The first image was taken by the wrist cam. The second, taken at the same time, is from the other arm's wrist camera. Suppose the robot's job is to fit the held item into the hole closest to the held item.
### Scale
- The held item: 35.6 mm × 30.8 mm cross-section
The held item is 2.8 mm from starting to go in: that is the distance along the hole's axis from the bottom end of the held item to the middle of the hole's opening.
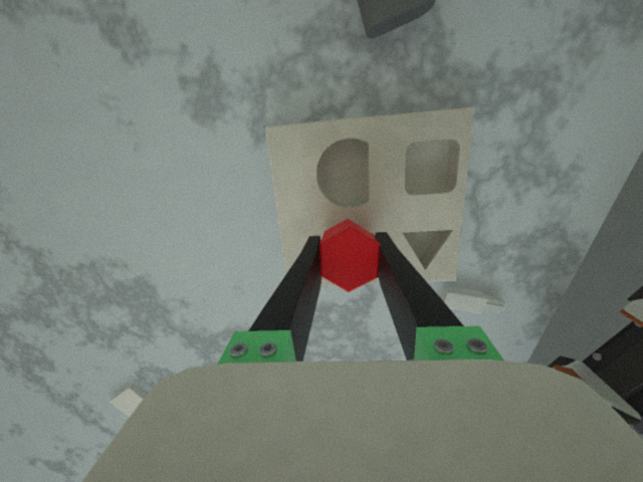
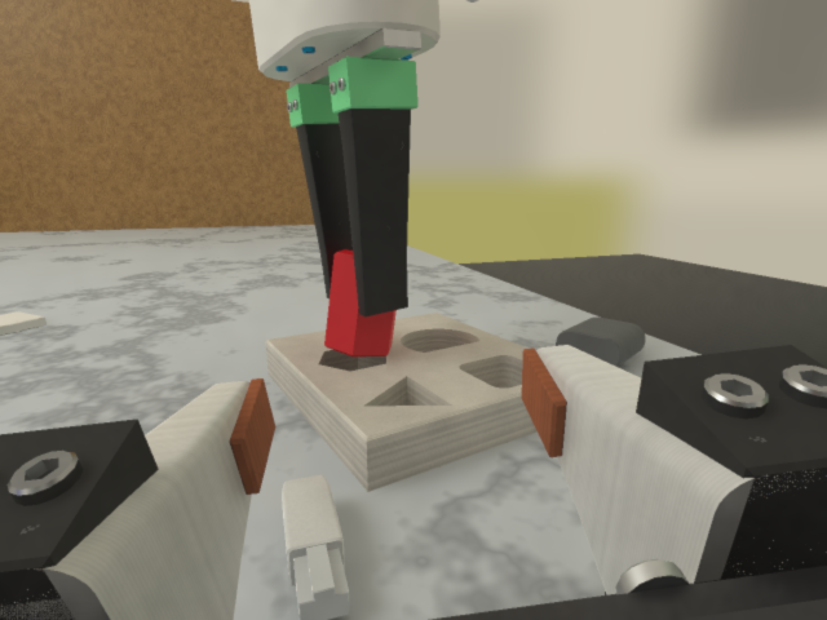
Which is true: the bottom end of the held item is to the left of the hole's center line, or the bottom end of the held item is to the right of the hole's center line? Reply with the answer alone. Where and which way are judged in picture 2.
right
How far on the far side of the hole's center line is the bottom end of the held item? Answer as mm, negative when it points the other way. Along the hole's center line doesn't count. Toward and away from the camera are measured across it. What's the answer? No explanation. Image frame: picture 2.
6
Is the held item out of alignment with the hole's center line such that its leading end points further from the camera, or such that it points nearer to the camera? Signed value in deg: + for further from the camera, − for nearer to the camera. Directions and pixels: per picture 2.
-3
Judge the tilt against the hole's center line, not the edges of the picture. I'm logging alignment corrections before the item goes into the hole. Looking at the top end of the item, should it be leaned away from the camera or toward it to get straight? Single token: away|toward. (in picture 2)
toward
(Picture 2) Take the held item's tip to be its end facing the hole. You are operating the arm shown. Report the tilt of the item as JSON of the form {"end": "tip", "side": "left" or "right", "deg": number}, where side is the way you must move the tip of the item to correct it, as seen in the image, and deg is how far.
{"end": "tip", "side": "right", "deg": 8}
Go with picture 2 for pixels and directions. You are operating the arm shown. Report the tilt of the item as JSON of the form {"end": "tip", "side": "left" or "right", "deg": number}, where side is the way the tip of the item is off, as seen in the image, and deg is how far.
{"end": "tip", "side": "left", "deg": 8}
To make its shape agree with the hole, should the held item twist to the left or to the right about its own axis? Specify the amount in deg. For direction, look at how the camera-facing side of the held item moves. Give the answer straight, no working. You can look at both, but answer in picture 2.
right, 5°
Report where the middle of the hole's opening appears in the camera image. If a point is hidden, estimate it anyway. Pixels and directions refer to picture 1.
[353, 248]
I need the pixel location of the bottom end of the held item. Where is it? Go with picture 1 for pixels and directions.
[346, 244]
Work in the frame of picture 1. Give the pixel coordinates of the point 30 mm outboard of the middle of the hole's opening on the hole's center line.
[355, 266]
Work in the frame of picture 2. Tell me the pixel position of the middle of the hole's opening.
[353, 357]
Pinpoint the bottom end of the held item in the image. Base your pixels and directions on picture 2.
[358, 347]
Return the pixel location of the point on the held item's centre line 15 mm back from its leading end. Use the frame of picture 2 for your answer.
[362, 318]
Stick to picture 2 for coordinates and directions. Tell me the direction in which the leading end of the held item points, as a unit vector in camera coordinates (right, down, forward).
[-0.14, 0.97, 0.19]
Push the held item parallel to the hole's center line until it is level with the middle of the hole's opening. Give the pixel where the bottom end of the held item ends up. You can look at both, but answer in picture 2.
[358, 353]
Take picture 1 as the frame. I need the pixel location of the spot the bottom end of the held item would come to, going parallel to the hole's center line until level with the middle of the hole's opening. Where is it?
[346, 242]
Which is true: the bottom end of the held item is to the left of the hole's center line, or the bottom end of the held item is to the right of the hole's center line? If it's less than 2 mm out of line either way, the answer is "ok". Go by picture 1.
left
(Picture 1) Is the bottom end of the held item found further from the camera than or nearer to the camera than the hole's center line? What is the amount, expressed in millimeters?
nearer, 5 mm
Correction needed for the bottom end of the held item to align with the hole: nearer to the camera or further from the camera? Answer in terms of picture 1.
further
